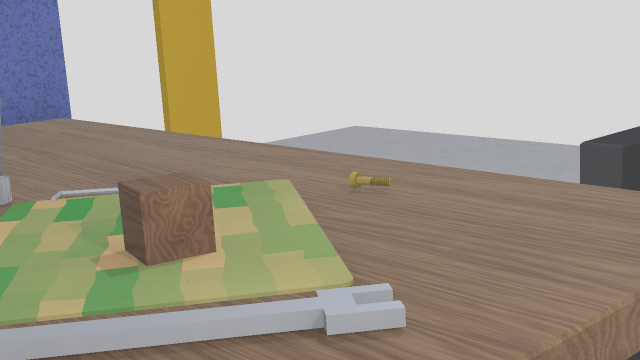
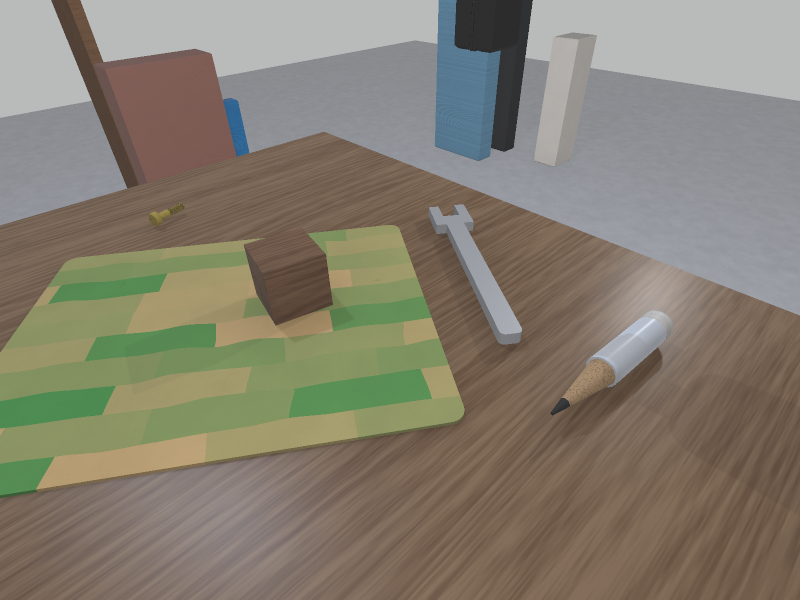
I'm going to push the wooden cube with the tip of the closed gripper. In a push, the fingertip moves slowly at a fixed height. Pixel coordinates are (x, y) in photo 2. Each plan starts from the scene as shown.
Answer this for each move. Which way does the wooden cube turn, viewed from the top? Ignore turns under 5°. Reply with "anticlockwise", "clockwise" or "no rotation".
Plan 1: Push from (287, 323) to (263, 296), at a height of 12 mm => clockwise
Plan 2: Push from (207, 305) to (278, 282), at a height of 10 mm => clockwise
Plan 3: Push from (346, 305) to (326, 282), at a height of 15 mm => anticlockwise
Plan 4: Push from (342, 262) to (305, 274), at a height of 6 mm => anticlockwise
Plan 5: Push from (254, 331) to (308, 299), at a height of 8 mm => anticlockwise
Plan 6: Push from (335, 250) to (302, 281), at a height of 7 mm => anticlockwise
